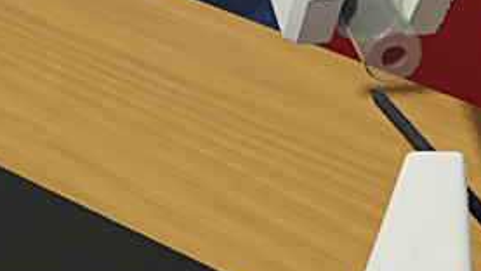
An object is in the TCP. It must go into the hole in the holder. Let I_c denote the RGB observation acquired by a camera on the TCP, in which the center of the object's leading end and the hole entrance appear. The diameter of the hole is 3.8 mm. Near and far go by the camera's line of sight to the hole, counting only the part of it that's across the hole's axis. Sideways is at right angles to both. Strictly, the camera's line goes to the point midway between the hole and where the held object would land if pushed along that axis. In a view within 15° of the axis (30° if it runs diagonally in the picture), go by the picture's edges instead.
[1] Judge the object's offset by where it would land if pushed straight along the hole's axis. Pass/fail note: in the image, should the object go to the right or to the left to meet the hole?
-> To the right

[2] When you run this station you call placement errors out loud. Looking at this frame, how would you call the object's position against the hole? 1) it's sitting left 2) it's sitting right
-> 1

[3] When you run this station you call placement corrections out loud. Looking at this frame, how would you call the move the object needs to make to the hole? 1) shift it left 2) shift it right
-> 2

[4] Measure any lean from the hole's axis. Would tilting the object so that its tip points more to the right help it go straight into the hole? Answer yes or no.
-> yes

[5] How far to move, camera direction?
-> 2.0 mm away from the camera.

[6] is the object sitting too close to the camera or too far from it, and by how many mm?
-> too close to the camera, 2.0 mm
